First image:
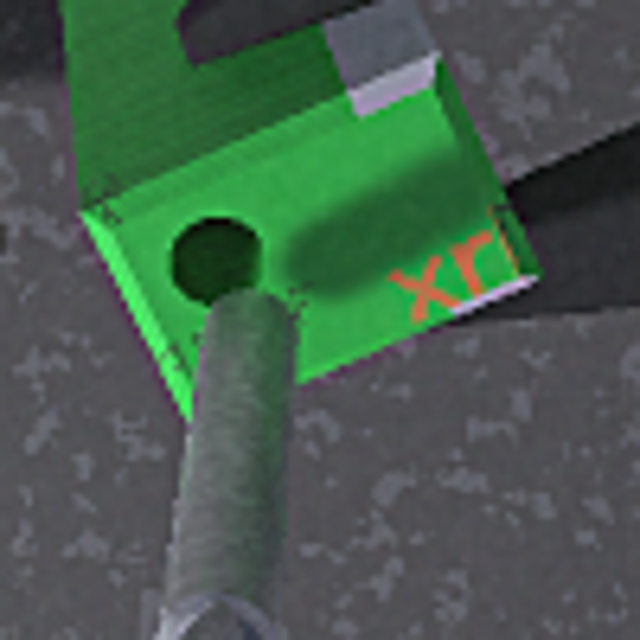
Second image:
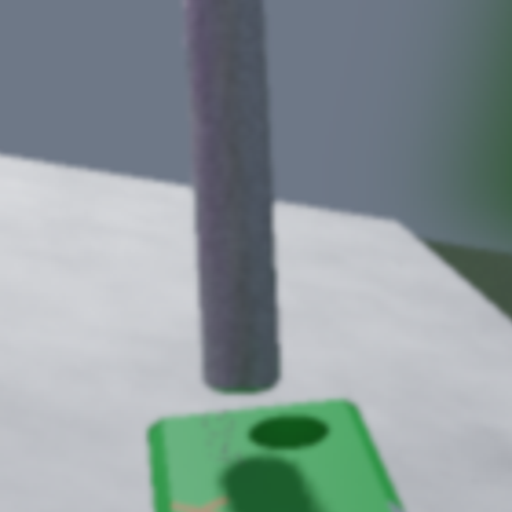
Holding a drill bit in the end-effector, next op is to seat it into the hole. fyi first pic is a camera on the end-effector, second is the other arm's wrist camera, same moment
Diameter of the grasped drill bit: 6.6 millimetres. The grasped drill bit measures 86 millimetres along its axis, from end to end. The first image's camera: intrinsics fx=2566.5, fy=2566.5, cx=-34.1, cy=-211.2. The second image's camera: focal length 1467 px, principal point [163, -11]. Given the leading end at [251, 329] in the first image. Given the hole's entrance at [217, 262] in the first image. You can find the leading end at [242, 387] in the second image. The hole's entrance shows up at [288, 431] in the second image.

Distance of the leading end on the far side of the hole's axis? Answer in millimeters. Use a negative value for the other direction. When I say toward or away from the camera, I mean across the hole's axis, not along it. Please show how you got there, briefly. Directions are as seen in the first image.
The first image: leading end at [251, 329], hole at [217, 262]
The second image: leading end at [242, 387], hole at [288, 431]
Let g be the gap along the axis, d the offset away from the first image's camera, and s the offset to the right in the first image
s ≈ 1.3 mm
In the first image it looks 4.9 mm out along the axis: 0.42 g + 0.91 d - 0.01 s = 4.9
In the second image it looks 3.7 mm out along the axis: 0.91 g + 0.05 d - 0.4 s = 3.7
Solving: g = 4.5 mm, d = 3.3 mm
Answer: 3.3

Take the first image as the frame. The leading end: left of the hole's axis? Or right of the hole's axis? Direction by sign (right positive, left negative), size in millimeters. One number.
1.3
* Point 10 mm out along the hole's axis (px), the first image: [230, 324]
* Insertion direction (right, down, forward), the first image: [0.01, -0.24, 0.97]
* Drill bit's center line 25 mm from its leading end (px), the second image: [227, 83]
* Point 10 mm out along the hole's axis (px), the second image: [278, 316]
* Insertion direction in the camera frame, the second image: [0.09, 0.99, 0.12]
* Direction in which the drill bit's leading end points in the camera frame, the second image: [0.05, 1.00, -0.02]
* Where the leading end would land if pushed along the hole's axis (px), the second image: [247, 439]
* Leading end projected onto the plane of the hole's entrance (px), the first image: [245, 301]

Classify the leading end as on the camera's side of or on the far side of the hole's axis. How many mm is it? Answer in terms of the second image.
Camera's side, 0.8 mm
